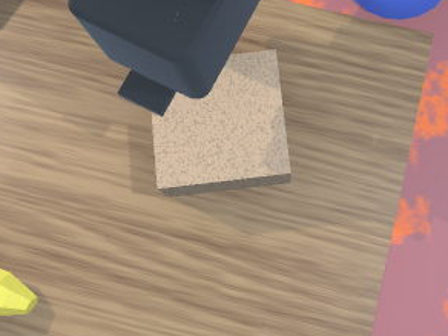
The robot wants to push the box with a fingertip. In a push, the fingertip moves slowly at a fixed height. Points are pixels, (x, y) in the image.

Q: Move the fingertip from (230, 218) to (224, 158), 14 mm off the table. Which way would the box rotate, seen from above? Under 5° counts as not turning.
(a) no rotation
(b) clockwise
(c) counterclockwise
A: a
